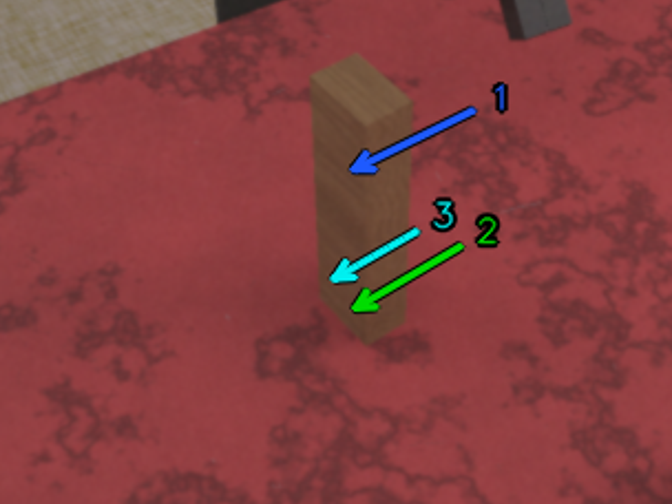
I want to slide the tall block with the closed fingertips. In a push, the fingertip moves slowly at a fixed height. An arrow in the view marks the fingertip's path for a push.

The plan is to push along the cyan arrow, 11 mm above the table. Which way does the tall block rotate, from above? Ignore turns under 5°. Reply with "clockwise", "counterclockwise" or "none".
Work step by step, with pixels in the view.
The push goes from (416, 231) to (334, 278).
In the view, it goes mostly left.
The center of mass is at (361, 209). Projected to the push's height, it's at (362, 292).
The push's line passes above the center of mass.
Pushing left, above the center of mass, turns it counterclockwise.
Answer: counterclockwise
